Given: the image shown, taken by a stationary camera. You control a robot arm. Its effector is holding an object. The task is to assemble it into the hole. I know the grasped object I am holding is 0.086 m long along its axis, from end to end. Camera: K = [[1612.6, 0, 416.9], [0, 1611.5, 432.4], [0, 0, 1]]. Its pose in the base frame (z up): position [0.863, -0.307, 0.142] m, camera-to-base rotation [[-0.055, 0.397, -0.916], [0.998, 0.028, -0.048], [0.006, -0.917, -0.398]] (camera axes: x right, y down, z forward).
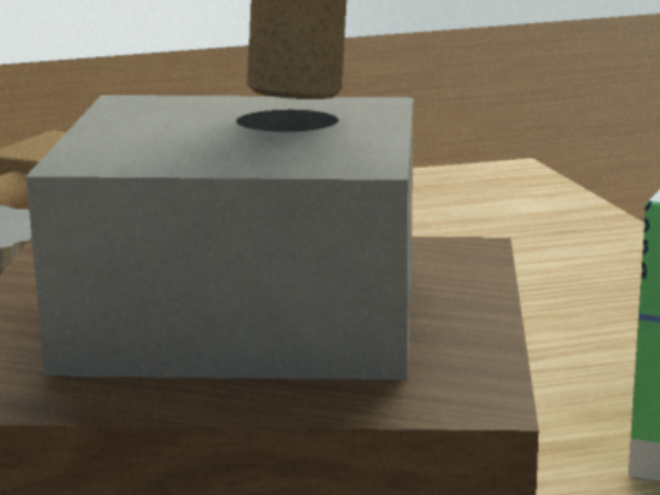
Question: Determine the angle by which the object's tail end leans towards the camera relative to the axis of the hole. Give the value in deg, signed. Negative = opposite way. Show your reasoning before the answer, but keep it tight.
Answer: If it were straight, the object would be seen about 78° from end-on
It's seen about 83° from end-on
Its tail end leans 83 - 78 = 5° away from the camera, so its lower end points towards the camera
So: -5

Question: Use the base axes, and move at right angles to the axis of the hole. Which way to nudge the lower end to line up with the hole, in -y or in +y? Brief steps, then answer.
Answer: Move right ≈ -1.2 mm, along [-0.13, 0.99, 0.00]
Move away from the camera ≈ -3.3 mm, along [-0.99, -0.13, 0.00]
y: -1.2 × 0.99 + -3.3 × -0.13 = -0.8 mm
So: -y

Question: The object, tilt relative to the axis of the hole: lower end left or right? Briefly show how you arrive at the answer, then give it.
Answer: Lower end at (294, 93)
10 mm back along its center line: (297, 31)
If it were straight, that would be at (292, 31)
The difference has a component of 4.7 px right
At about 6.21 px/mm, that's 4.7 / 6.21 = 0.8 mm
Its tail end leans asin(0.8 / 10) = 5° that way, so its lower end points left
So: Left

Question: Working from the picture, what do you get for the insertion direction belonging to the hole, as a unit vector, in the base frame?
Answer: [0.00, 0.00, -1.00]

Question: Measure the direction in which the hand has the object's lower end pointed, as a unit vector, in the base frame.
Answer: [0.08, -0.07, -0.99]

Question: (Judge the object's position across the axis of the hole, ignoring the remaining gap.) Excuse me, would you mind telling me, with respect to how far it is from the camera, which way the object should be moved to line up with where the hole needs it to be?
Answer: Nearer the camera

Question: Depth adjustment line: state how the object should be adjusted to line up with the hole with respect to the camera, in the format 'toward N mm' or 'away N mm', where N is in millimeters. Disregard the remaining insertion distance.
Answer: toward 3.3 mm

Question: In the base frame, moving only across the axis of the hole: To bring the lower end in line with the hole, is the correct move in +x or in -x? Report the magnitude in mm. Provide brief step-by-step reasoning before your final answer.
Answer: Move right ≈ -1.2 mm, along [-0.13, 0.99, 0.00]
Move away from the camera ≈ -3.3 mm, along [-0.99, -0.13, 0.00]
x: -1.2 × -0.13 + -3.3 × -0.99 = 3.4 mm
So: 3.4 mm +x

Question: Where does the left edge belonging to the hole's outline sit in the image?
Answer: (235, 120)

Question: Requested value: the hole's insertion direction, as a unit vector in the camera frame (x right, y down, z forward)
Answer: [-0.01, 0.92, 0.40]

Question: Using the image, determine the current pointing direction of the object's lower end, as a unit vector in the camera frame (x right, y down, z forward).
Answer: [-0.08, 0.94, 0.32]

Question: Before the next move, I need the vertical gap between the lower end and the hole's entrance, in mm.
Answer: 3.6

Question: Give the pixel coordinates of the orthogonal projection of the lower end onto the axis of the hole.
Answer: (286, 97)

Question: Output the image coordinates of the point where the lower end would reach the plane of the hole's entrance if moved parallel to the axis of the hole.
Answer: (294, 115)
